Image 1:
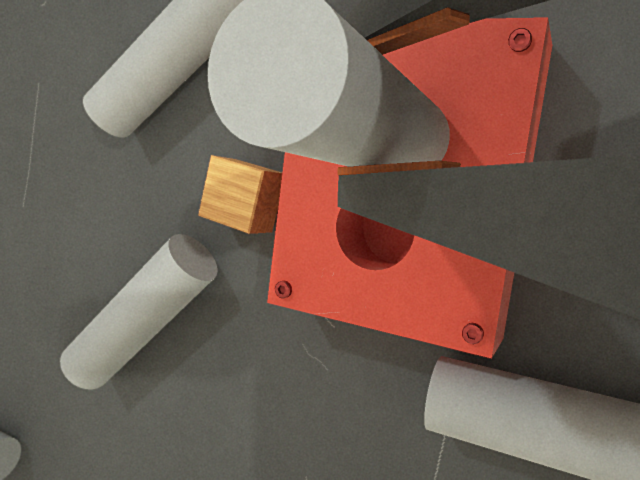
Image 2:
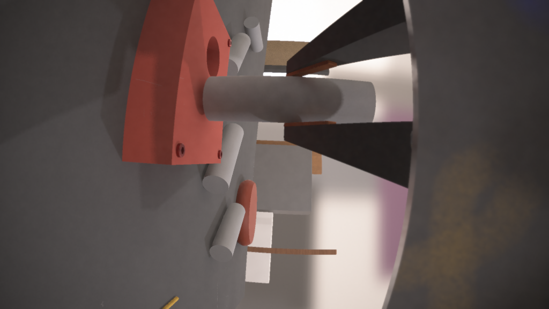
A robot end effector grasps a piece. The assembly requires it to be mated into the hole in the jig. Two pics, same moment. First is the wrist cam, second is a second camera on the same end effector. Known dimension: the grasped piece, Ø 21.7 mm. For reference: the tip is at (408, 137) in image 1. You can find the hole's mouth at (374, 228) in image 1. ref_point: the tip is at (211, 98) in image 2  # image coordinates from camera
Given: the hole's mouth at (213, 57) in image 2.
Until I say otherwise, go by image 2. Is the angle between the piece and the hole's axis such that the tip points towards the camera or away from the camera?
away
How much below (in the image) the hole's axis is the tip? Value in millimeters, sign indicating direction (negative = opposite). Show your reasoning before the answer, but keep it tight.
Tip at (211, 98), hole at (213, 57)
Gap along the axis ≈ 3.7 mm
Pushed straight in, it lands at (204, 98)
Its miss has a component of 41.1 px down in the image
Scale that way ≈ 1.91 px/mm
Offset = 41.1 / 1.91 = 21.5 mm
=> +21.5
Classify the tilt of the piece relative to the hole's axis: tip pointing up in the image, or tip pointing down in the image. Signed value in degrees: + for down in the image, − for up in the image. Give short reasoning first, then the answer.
Tip at (211, 98)
50 mm back along its center line: (316, 100)
If it were straight, that would be at (315, 101)
The difference has a component of 1.1 px up in the image
At about 2.13 px/mm, that's 1.1 / 2.13 = 0.5 mm
Its rear end leans asin(0.5 / 50) = 1° that way, so its tip points down in the image
=> +1
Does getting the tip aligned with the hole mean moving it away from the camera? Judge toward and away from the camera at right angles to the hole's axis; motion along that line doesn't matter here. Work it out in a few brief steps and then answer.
Image 2: tip at (211, 98), hole at (213, 57)
Image 1: tip at (408, 137), hole at (374, 228)
Let g be the gap along the axis, d the offset away from image 2's camera, and s the offset downward in image 2
s ≈ 21.5 mm
In image 2 it looks -1.7 mm out along the axis: 0.95 g + 0.3 d - 0.03 s = -1.7
In image 1 it looks -10.7 mm out along the axis: 0.34 g + 0.93 d + 0.13 s = -10.7
Solving: g = 3.9 mm, d = -15.9 mm
=> yes
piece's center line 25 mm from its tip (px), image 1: (380, 123)
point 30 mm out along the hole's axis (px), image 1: (329, 231)
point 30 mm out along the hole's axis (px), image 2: (268, 56)
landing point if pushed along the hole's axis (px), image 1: (412, 139)
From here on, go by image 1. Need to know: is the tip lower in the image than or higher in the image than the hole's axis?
higher
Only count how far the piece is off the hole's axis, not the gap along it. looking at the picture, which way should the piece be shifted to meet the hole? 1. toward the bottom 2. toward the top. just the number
1
